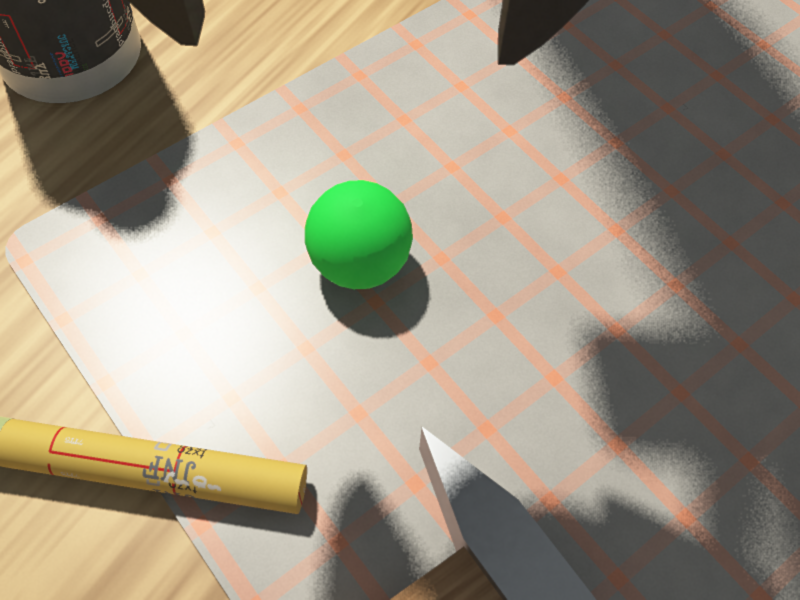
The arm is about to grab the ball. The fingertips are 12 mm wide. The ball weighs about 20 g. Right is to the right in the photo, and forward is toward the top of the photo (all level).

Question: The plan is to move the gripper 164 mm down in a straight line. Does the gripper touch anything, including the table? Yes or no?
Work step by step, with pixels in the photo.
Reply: Path of the gripper's tip: (349, 39) to (361, 344)
Height above the table: 133 mm to -31 mm
After 134 mm, a finger hits the table at (455, 303).
Answer: Yes
